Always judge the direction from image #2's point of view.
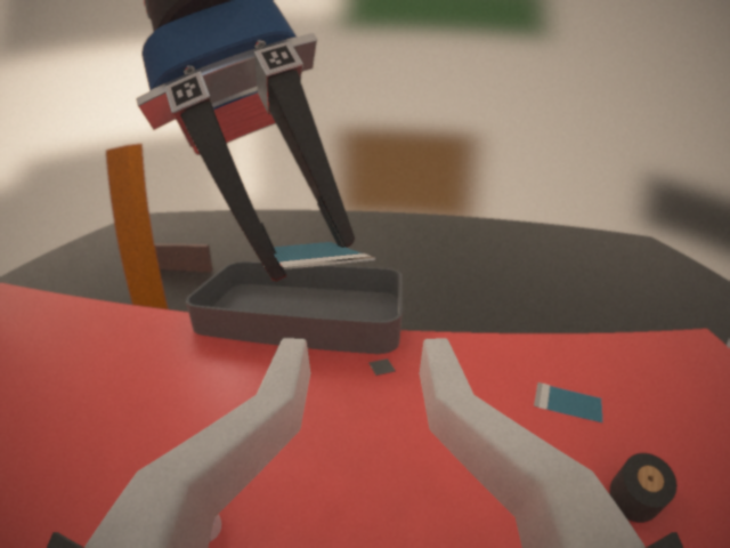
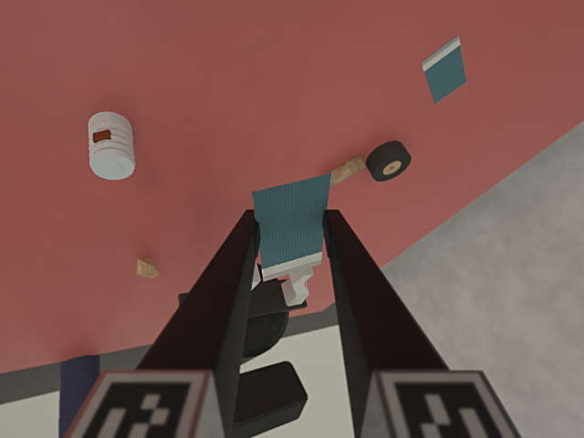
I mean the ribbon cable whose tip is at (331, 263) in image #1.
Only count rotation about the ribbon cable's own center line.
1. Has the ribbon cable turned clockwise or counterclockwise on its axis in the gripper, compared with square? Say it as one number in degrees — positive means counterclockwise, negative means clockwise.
20
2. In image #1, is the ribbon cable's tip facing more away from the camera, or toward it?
toward
